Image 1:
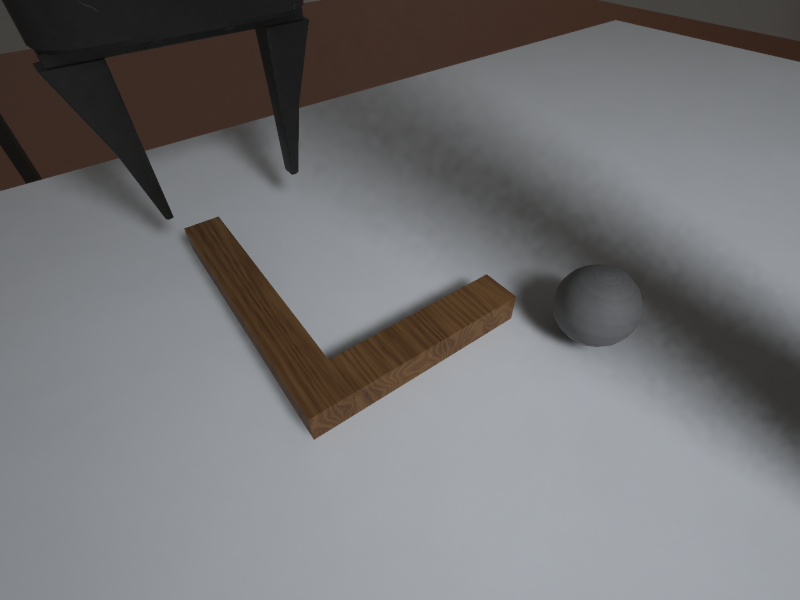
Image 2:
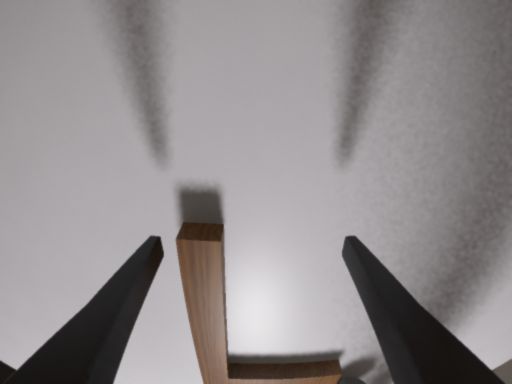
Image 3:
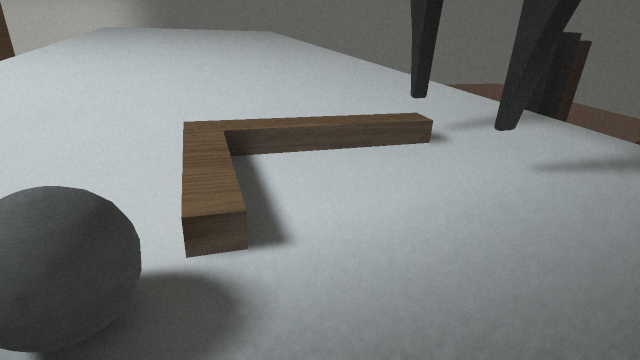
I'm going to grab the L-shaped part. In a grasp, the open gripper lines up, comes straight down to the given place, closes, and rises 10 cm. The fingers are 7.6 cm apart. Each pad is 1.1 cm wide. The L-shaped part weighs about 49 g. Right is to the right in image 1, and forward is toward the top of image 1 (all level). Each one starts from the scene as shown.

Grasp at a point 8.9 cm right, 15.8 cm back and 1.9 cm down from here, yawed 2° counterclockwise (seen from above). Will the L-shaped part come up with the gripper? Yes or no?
No

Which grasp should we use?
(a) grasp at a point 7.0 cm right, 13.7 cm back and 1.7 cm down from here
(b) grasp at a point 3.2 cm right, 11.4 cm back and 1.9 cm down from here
(b)
